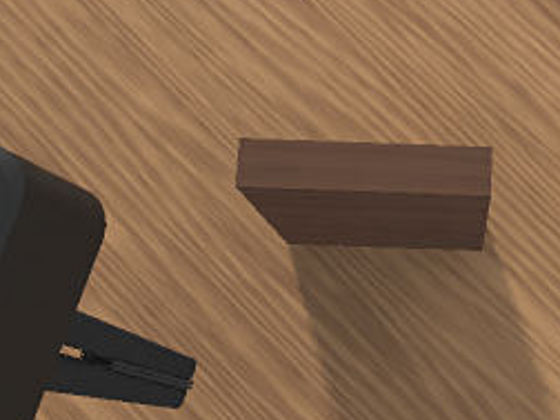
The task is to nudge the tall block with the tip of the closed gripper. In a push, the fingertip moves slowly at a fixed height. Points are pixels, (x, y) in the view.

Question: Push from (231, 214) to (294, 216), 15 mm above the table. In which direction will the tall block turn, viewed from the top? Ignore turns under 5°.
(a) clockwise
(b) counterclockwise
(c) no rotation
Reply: c
